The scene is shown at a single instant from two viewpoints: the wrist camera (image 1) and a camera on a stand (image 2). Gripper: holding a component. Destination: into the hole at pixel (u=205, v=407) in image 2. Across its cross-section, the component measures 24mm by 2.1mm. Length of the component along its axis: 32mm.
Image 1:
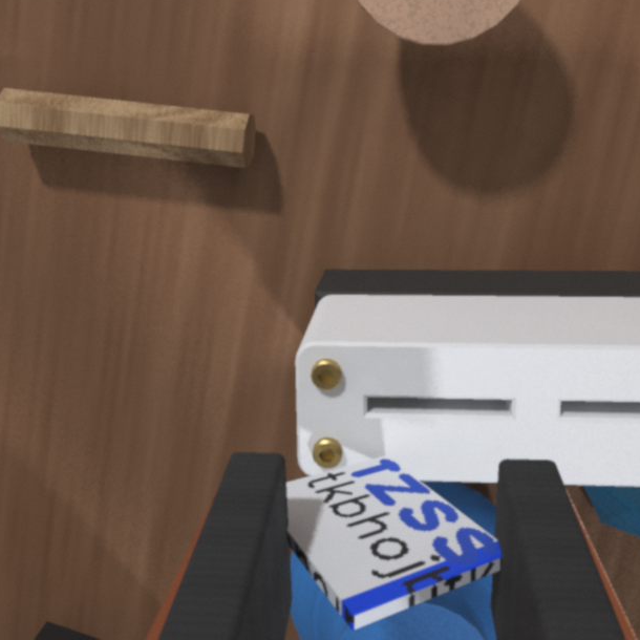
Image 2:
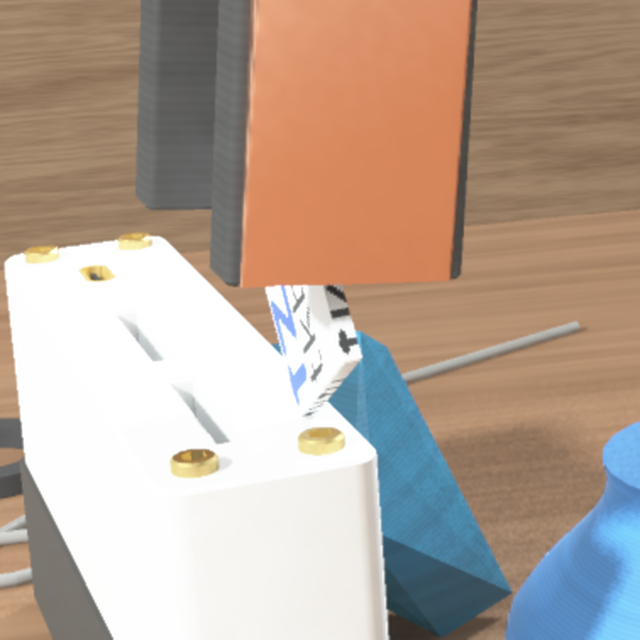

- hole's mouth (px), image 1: (439, 407)
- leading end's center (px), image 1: (324, 477)
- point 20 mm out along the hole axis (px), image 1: (449, 467)
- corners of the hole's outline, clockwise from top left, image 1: (366, 398), (512, 401), (511, 417), (366, 414)
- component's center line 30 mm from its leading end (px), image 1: (429, 579)
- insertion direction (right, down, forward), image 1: [0.07, -0.16, 0.98]
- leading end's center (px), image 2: (329, 390)
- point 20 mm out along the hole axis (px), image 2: (191, 244)
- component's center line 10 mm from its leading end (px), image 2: (306, 305)
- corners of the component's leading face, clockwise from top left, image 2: (343, 363), (362, 359), (316, 414), (299, 418)
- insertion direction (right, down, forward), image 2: [0.06, 0.97, 0.23]
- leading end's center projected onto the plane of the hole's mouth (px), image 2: (333, 445)
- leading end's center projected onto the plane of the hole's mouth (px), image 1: (328, 458)
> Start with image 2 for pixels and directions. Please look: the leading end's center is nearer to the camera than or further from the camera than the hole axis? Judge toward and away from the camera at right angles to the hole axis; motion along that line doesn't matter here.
nearer
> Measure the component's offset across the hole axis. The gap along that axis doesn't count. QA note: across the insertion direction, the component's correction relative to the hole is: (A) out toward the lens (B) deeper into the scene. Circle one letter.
B
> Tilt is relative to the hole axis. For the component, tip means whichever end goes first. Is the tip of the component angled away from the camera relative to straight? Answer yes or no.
no
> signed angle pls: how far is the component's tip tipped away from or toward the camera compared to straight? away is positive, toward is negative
-31°
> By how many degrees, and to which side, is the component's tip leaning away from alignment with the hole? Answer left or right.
10 degrees, right
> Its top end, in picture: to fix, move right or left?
right
